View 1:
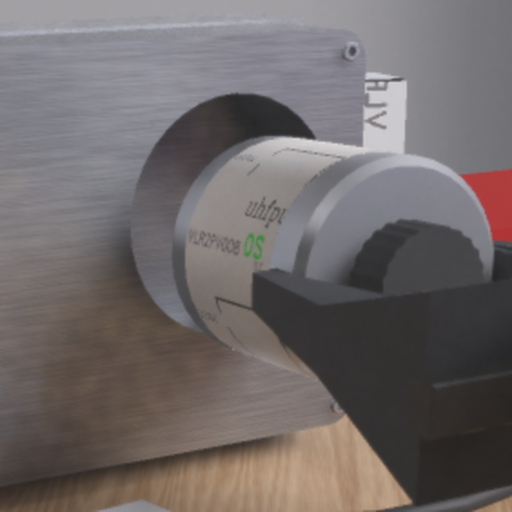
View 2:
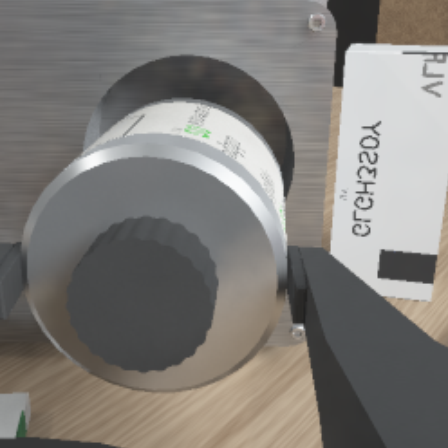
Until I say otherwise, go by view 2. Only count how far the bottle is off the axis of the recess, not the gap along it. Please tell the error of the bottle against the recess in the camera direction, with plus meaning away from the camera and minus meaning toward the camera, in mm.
+5 mm
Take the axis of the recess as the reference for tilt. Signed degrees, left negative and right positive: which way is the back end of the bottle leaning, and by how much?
-4°
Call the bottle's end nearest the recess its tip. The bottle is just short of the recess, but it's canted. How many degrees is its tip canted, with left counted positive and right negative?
-4°
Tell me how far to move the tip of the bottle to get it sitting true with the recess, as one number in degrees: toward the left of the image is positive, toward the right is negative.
4°
